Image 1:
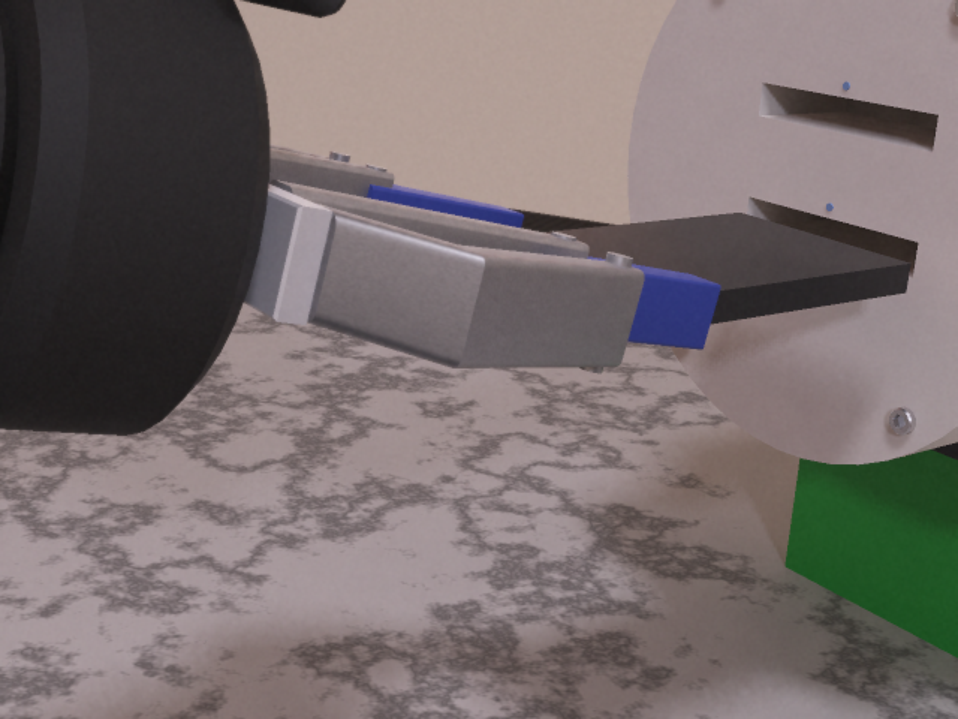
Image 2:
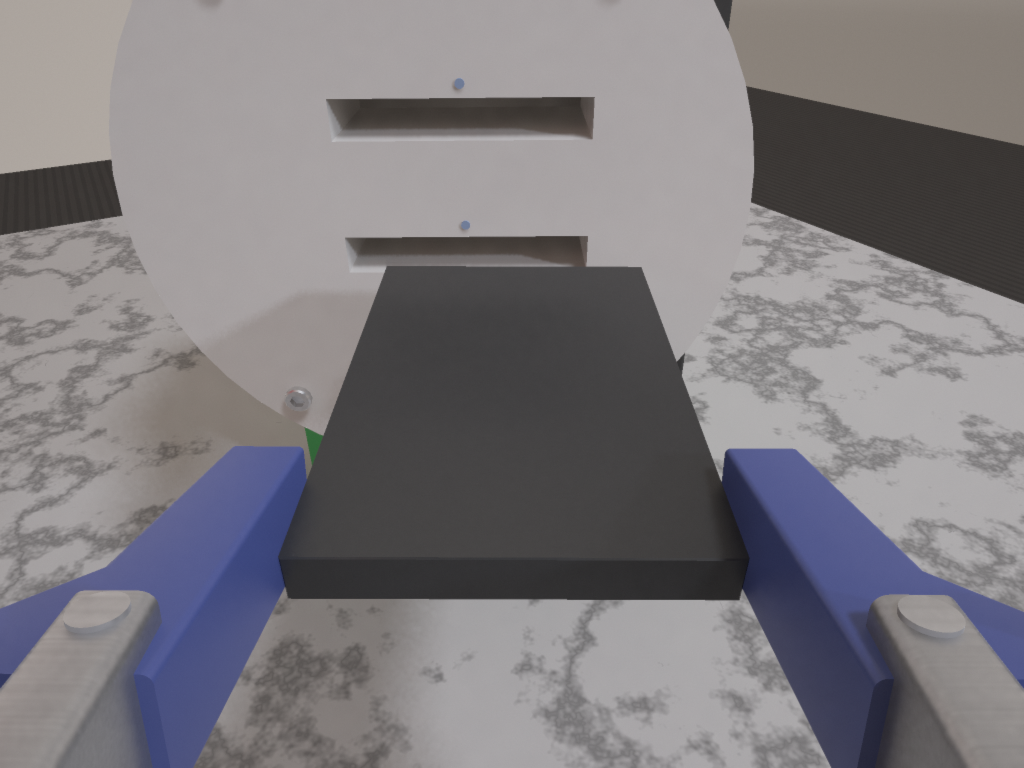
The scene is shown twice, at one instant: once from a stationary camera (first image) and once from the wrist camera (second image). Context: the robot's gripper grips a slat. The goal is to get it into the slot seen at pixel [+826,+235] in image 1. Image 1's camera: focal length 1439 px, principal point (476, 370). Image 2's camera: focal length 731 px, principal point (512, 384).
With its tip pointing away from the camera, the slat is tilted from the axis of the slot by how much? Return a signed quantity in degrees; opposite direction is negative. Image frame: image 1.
0
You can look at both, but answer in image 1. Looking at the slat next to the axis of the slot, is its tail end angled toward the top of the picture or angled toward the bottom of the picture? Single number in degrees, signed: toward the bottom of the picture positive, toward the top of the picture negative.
0
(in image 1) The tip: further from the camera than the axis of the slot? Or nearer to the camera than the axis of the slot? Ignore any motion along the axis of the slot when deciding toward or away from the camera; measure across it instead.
nearer
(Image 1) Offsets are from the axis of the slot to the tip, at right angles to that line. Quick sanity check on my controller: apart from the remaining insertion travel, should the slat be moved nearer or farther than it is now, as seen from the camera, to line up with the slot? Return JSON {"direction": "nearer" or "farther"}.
{"direction": "farther"}
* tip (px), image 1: (819, 250)
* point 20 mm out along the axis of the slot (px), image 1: (769, 241)
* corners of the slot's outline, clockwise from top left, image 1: (749, 196), (918, 242), (912, 277), (745, 228)
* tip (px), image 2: (514, 281)
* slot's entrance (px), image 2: (467, 254)
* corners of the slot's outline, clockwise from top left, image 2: (344, 237), (588, 235), (586, 270), (349, 272)
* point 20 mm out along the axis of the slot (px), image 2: (461, 291)
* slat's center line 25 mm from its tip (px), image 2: (513, 337)
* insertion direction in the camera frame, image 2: [0.00, -0.53, 0.85]
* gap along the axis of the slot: 14.5 mm
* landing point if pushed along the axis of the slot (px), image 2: (514, 254)
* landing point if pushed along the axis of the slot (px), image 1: (859, 245)
